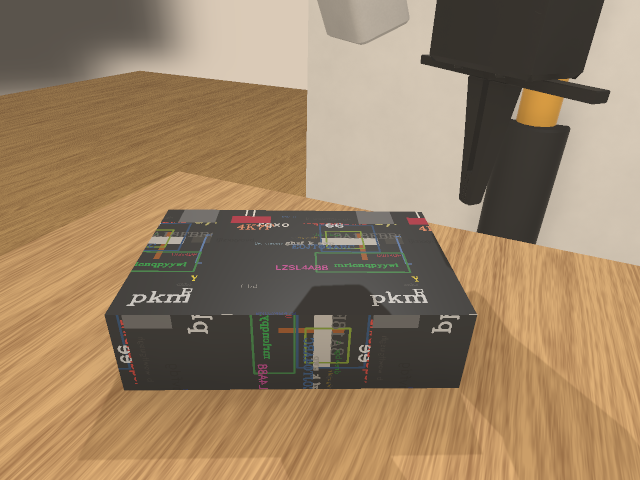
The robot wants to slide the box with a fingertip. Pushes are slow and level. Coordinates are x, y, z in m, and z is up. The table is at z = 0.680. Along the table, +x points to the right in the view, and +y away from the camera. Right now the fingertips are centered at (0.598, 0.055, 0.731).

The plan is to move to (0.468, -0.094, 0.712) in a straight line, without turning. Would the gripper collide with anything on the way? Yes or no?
Yes
